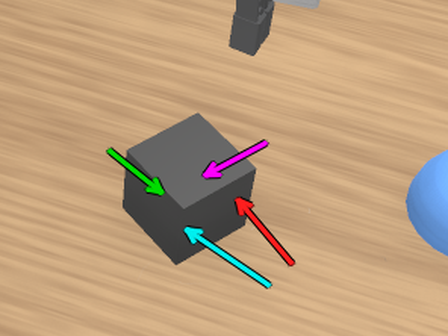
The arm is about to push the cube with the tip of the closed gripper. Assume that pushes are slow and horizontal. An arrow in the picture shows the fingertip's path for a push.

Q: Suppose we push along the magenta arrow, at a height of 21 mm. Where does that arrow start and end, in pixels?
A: From [265, 143] to [205, 175]

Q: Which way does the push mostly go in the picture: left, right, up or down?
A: left

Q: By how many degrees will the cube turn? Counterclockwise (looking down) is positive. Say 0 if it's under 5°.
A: 0
